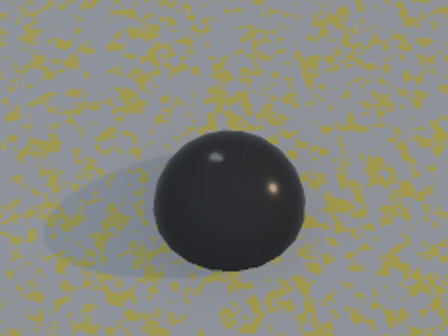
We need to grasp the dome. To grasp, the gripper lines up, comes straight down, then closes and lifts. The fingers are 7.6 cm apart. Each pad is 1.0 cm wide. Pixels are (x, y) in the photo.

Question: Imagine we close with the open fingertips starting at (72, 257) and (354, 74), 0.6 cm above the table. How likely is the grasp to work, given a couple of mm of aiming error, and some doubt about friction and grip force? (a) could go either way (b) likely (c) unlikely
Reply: a
